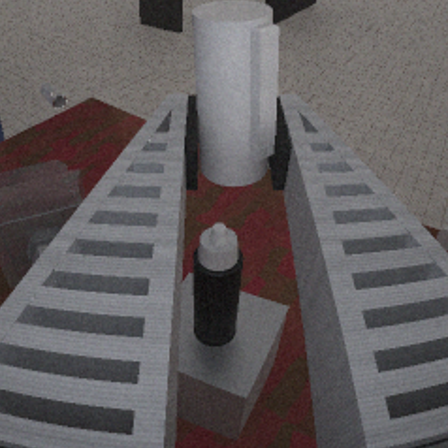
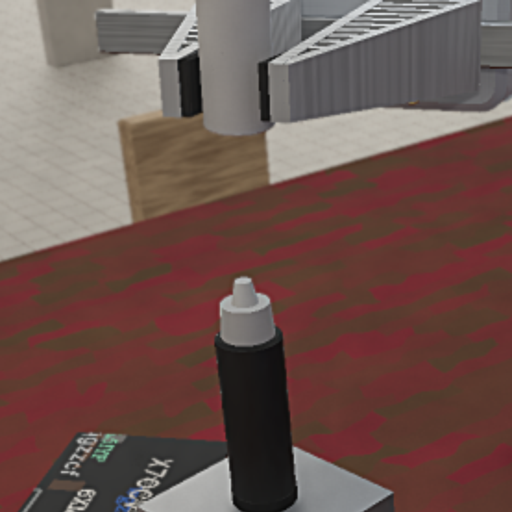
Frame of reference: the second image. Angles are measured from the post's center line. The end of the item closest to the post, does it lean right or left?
It leans left.
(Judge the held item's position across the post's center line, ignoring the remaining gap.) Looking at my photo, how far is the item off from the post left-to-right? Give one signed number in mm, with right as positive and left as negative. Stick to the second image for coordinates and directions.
+3 mm
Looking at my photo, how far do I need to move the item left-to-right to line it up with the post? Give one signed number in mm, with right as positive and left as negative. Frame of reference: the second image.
-3 mm
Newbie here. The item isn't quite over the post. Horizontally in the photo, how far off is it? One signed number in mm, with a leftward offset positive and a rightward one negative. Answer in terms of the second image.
-3 mm
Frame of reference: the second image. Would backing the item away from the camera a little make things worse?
Yes
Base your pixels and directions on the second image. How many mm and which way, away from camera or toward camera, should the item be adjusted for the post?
11 mm toward the camera.
